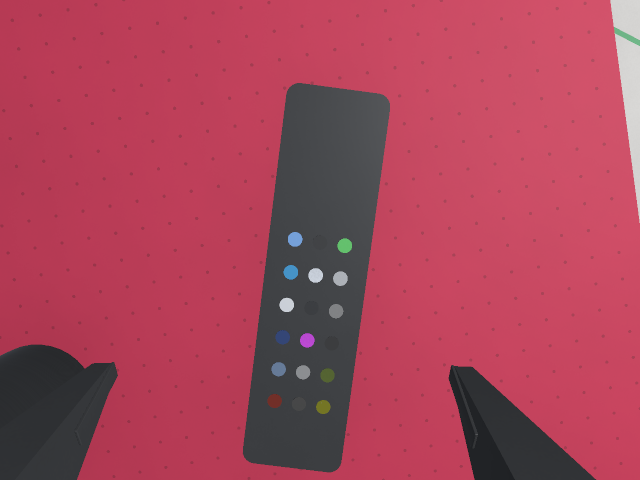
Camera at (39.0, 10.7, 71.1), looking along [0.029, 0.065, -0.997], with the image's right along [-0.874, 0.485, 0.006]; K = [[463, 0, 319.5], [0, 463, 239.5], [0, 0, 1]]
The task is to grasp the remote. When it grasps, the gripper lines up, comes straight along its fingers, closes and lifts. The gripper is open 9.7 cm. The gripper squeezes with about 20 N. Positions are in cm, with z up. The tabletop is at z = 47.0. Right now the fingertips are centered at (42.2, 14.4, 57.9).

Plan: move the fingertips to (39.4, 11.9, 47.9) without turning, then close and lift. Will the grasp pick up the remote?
Yes
